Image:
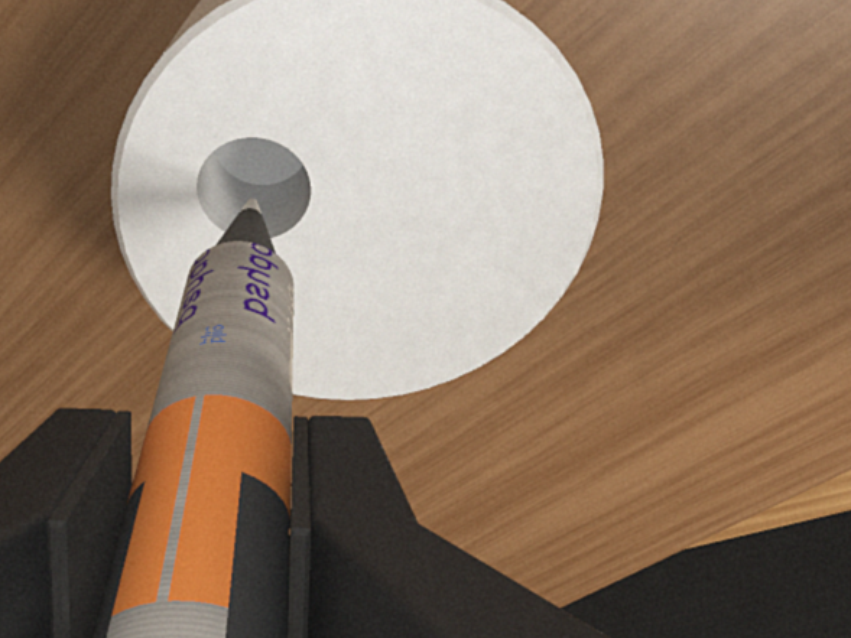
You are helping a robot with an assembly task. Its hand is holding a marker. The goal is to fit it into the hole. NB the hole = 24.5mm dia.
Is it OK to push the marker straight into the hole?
Yes. It's lined up and straight, so push it straight in.
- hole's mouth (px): (253, 190)
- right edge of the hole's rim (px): (310, 199)
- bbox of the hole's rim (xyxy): [196, 137, 311, 240]
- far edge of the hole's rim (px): (246, 239)
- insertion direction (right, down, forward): [0.02, -0.50, 0.86]
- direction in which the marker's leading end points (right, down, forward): [0.02, -0.50, 0.86]
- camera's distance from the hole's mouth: 14.3 cm
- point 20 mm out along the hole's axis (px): (246, 238)
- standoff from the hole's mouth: 4.6 mm
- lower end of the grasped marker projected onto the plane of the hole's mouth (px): (253, 192)
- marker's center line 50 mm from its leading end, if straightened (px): (227, 363)
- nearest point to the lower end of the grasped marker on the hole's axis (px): (252, 200)
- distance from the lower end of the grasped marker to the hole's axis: 0.3 mm
